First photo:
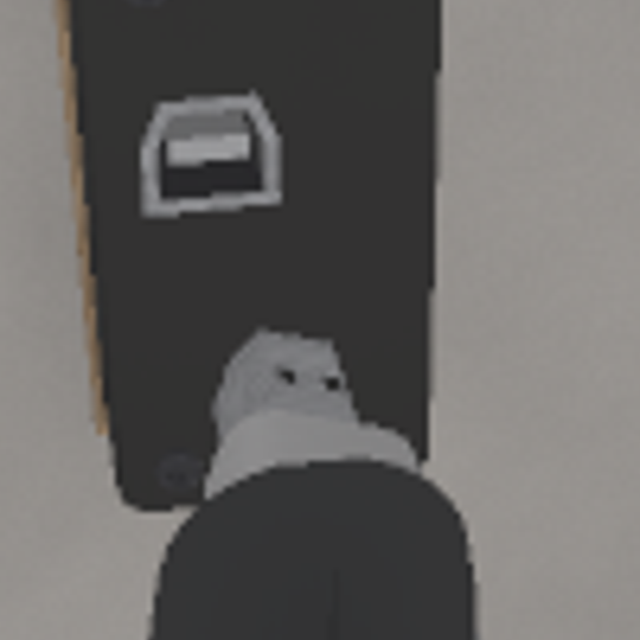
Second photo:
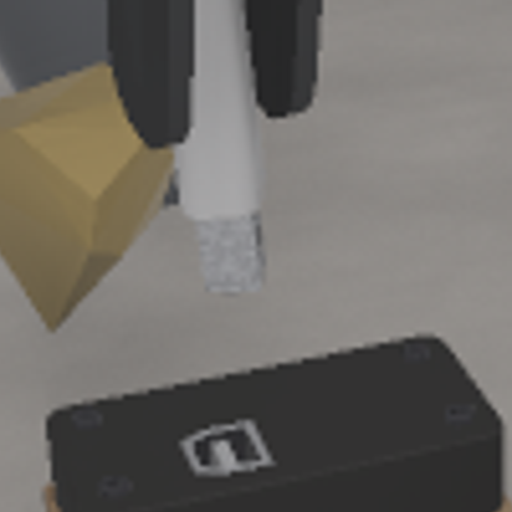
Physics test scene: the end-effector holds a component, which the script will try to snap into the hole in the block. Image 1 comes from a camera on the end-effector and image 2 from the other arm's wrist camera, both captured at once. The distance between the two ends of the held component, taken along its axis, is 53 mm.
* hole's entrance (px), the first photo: x=210, y=154
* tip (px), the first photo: x=278, y=375
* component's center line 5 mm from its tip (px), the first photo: x=290, y=415
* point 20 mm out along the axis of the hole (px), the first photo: x=246, y=302
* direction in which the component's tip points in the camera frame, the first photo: [-0.19, -0.63, 0.75]
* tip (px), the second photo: x=235, y=278
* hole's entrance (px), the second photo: x=224, y=449
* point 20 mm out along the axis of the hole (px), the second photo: x=215, y=320
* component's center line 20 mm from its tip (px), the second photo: x=216, y=139
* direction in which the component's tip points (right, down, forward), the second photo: [0.16, 0.88, 0.44]
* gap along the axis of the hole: 24.6 mm
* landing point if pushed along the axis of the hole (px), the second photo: x=246, y=438
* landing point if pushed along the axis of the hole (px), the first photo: x=231, y=189
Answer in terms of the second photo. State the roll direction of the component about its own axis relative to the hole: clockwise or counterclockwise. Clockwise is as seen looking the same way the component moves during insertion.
clockwise
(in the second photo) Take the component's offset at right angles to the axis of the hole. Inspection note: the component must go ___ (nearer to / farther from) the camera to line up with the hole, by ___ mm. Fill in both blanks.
Nearer to, 2.3 mm
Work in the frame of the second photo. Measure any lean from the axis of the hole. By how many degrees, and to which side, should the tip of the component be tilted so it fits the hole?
3° to the left
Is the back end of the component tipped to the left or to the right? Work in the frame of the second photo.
left
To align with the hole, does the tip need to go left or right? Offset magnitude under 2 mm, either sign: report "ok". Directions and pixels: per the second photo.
left
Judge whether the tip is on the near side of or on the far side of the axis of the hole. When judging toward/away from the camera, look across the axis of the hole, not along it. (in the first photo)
far side
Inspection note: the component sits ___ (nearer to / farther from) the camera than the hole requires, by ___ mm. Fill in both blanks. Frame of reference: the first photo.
Farther from, 3.7 mm
